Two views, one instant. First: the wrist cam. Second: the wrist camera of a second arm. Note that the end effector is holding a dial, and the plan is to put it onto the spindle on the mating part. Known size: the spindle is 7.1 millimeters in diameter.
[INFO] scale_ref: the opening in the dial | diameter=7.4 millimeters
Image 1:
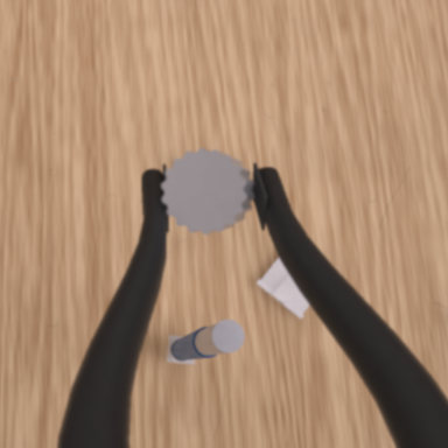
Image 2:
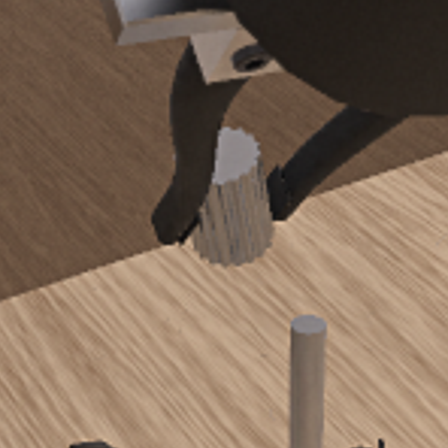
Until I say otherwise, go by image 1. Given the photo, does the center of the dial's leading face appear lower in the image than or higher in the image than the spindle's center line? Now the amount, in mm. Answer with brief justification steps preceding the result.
Leading end at (217, 191), spindle at (228, 336)
Gap along the axis ≈ 3.9 mm
Pushed straight on, it lands at (215, 194)
Its miss has a component of 141.3 px up in the image
Scale that way ≈ 4.47 px/mm
Offset = 141.3 / 4.47 = 31.6 mm
Final answer: Higher, 31.6 mm

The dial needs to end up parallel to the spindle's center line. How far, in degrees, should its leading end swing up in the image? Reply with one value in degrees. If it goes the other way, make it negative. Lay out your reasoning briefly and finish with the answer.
Leading end at (217, 191)
20 mm back along its center line: (205, 191)
If it were straight, that would be at (228, 170)
The difference has a component of 19.5 px down in the image
At about 4.83 px/mm, that's 19.5 / 4.83 = 4.0 mm
Its rear end leans asin(4.0 / 20) = 12° that way, so its leading end points up in the image
Final answer: -12

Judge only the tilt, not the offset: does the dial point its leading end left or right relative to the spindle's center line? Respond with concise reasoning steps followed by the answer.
Leading end at (217, 191)
20 mm back along its center line: (205, 191)
If it were straight, that would be at (228, 170)
The difference has a component of 23.1 px left
At about 4.94 px/mm, that's 23.1 / 4.94 = 4.7 mm
Its rear end leans asin(4.7 / 20) = 14° that way, so its leading end points right
Final answer: Right
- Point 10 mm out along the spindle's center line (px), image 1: (234, 334)
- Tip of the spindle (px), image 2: (308, 324)
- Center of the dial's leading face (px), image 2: (233, 237)
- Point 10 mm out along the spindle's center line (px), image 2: (309, 279)
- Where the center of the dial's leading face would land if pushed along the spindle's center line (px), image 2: (234, 254)

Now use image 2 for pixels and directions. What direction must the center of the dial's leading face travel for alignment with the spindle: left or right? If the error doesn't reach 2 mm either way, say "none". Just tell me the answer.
Right

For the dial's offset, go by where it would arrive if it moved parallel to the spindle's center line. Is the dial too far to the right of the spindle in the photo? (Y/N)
N
